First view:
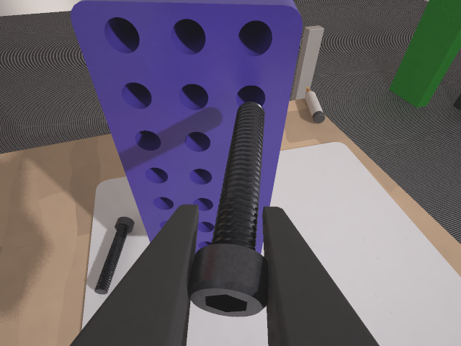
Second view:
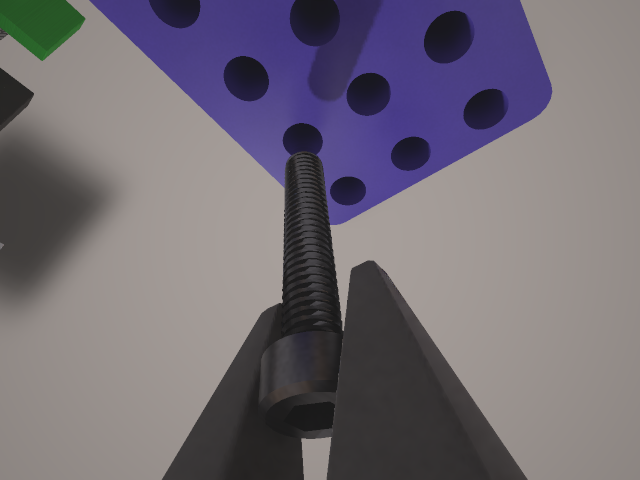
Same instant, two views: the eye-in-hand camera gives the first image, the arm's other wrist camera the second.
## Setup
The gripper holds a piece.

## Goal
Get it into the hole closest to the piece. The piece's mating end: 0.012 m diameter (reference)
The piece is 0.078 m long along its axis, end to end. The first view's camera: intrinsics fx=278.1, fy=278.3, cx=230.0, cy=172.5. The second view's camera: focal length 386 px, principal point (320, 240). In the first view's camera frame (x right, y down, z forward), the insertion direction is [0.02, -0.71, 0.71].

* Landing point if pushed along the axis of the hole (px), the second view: (306, 143)

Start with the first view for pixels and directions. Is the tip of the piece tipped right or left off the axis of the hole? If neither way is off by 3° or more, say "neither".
Right

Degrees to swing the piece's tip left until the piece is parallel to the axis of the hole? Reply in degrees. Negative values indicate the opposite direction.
6
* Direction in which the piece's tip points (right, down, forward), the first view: [0.12, -0.70, 0.70]
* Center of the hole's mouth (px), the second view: (302, 141)
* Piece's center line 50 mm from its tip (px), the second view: (310, 287)
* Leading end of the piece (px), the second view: (304, 167)
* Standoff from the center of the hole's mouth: 13.9 mm
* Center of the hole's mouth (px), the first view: (250, 98)

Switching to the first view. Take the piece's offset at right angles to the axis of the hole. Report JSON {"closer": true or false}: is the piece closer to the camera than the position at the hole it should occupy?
{"closer": true}
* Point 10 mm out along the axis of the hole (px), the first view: (251, 110)
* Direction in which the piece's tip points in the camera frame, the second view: [-0.06, -0.65, 0.75]
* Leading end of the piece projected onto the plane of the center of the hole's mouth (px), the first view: (249, 96)
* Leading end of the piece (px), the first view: (250, 113)

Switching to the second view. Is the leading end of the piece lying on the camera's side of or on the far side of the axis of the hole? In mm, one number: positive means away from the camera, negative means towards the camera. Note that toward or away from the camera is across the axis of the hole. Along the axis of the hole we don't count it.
0.6

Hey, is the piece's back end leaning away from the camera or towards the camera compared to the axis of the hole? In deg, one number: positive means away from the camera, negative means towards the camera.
-4

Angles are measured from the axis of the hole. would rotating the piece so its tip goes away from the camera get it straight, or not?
no
